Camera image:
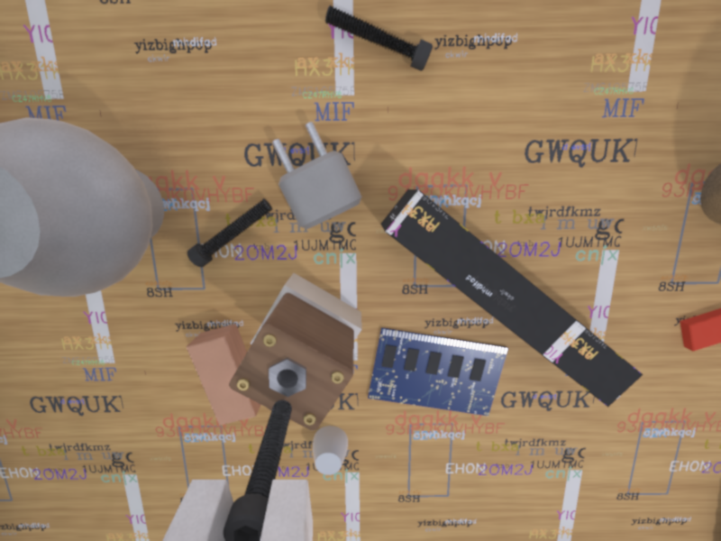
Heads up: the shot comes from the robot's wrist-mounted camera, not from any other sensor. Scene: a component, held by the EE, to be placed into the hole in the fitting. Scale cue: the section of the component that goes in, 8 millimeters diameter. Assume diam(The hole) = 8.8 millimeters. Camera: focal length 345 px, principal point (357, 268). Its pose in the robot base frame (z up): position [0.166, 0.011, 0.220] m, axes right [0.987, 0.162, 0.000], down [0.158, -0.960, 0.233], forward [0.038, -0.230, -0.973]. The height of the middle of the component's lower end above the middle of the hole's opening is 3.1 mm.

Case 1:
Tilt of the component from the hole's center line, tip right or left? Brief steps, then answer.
Tip at (282, 407)
50 mm back along its center line: (249, 525)
If it were straight, that would be at (242, 525)
The difference has a component of 6.2 px right
At about 3.77 px/mm, that's 6.2 / 3.77 = 1.6 mm
Its rear end leans asin(1.6 / 50) = 2° that way, so its tip points left
Answer: left

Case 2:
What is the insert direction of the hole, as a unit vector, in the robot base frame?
[0.00, 0.00, -1.00]

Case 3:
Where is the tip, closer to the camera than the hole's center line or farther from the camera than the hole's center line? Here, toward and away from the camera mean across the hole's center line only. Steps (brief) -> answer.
Tip at (282, 407), hole at (287, 378)
Gap along the axis ≈ 3.1 mm
Pushed straight in, it lands at (284, 403)
Its miss has a component of 24.2 px farther from the camera
Scale that way ≈ 2.15 px/mm
Offset = 24.2 / 2.15 = 11.3 mm
Answer: farther

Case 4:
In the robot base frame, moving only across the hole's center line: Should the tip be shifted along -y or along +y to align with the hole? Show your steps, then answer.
Move right ≈ -2.1 mm, along [0.98, -0.18, 0.00]
Move farther from the camera ≈ -11.3 mm, along [-0.18, -0.98, 0.00]
y: -2.1 × -0.18 + -11.3 × -0.98 = 11.5 mm
Answer: +y

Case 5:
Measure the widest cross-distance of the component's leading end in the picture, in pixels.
19

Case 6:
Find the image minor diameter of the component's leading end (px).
16

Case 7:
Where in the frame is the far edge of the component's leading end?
(279, 415)

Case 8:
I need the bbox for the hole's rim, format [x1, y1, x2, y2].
[276, 369, 298, 388]

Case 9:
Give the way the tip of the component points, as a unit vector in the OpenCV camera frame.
[-0.03, -0.23, 0.97]

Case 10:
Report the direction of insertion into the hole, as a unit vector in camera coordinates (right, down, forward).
[0.00, -0.23, 0.97]

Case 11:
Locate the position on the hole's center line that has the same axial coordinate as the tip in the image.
(285, 382)
